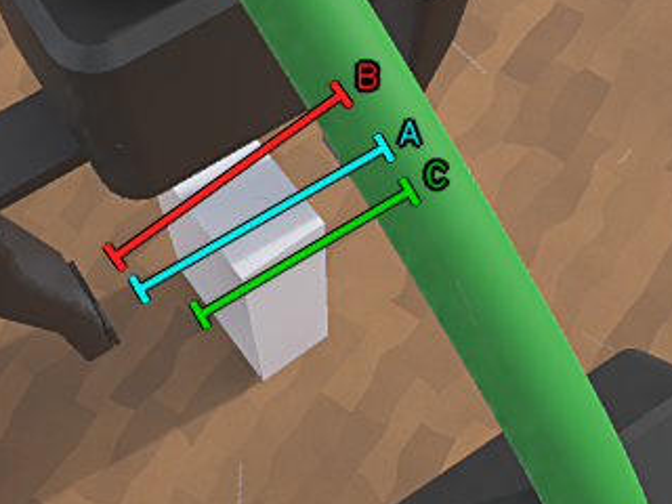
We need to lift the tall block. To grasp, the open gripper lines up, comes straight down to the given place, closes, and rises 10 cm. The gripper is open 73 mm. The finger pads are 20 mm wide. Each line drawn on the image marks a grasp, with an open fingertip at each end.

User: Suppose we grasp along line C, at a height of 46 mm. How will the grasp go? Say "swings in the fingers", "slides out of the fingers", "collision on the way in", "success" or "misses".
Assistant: success
